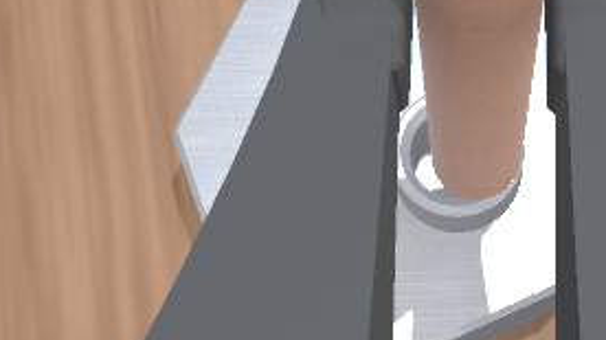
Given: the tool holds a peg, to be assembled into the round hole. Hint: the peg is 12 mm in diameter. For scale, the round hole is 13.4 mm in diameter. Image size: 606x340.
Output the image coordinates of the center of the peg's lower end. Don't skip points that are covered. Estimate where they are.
x=476, y=158

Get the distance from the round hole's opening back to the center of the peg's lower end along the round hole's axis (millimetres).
5.4 mm

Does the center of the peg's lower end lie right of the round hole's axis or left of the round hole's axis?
right

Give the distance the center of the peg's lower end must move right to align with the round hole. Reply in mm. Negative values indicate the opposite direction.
-2.6

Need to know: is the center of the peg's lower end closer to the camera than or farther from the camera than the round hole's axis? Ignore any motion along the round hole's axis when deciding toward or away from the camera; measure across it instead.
closer

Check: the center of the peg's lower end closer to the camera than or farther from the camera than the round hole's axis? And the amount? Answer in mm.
closer, 3.0 mm

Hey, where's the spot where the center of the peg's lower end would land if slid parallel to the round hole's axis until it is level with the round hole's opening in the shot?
x=476, y=169

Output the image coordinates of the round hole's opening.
x=457, y=149

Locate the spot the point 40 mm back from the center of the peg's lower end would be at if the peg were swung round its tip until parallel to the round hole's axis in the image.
x=478, y=38
